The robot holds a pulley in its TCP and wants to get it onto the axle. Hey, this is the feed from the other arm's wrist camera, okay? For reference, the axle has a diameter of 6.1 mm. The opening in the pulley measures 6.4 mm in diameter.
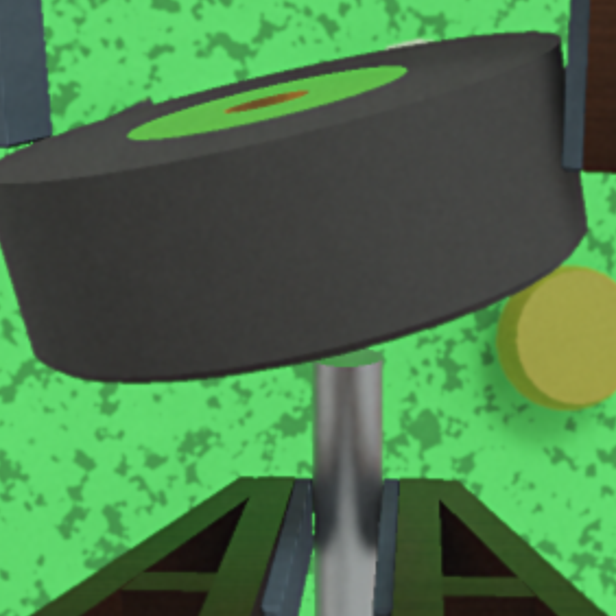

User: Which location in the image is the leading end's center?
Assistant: [308, 286]

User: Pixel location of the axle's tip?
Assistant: [347, 356]

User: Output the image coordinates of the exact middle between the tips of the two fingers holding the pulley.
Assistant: [282, 153]

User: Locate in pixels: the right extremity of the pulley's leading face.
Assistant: [585, 225]

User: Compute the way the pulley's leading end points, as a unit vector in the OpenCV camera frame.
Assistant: [0.22, 0.90, 0.38]

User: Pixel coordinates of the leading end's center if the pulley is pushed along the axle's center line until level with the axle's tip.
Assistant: [309, 386]

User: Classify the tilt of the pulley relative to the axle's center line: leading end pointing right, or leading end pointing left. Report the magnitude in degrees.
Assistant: right, 11.7 degrees

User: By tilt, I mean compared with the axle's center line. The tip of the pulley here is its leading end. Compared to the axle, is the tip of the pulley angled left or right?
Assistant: Right.

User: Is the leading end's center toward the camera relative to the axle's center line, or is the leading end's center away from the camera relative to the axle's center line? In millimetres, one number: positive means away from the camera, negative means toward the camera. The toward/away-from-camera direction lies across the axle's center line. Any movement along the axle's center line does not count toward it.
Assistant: -8.3

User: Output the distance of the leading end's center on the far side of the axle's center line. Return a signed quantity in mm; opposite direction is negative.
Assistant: -8.3

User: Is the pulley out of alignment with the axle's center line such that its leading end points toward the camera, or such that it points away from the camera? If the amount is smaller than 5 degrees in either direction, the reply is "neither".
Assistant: neither

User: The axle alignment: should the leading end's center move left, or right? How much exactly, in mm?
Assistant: right, 3.0 mm

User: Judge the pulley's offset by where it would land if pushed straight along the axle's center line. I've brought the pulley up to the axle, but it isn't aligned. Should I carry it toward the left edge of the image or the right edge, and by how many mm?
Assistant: The right edge, 3.0 mm
